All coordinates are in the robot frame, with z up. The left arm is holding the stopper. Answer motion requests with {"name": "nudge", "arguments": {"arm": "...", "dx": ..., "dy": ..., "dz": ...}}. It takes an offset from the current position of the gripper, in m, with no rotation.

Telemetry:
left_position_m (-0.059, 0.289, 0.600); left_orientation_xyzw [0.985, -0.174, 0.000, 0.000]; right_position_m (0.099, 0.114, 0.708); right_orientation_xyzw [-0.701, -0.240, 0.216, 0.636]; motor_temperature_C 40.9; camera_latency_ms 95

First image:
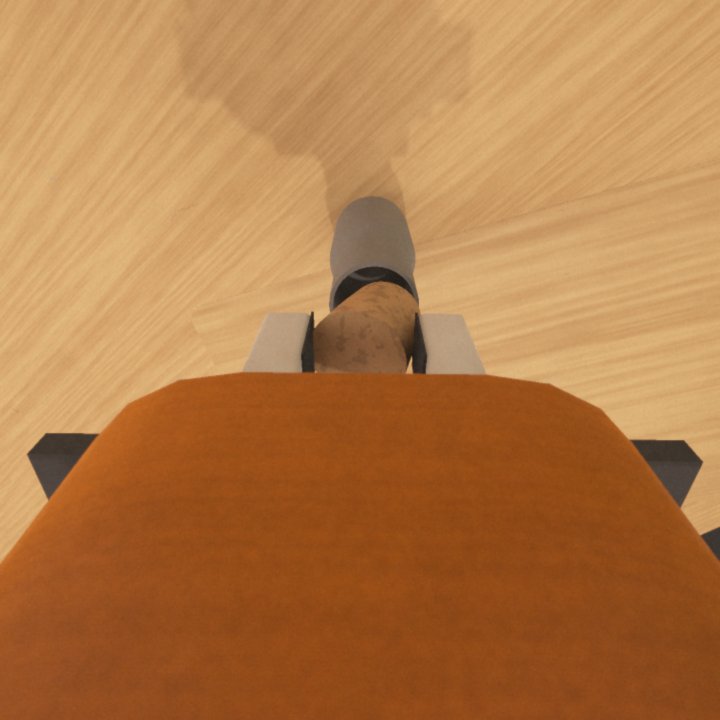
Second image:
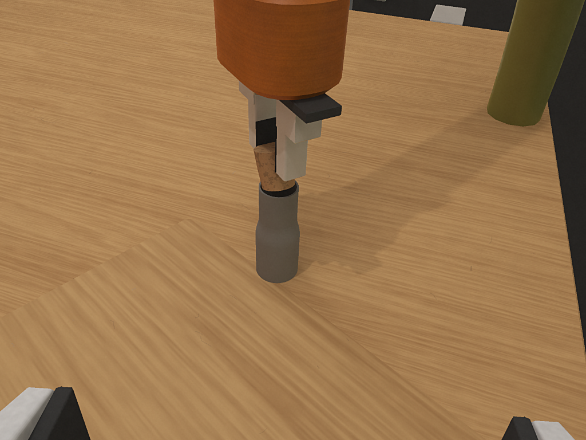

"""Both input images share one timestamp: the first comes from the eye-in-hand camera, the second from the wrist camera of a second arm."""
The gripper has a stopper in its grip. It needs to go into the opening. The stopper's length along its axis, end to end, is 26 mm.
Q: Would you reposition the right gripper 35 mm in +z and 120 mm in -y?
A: {"name": "nudge", "arguments": {"arm": "right", "dx": 0.000, "dy": -0.120, "dz": 0.035}}

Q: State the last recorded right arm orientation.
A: [-0.701, -0.240, 0.216, 0.636]
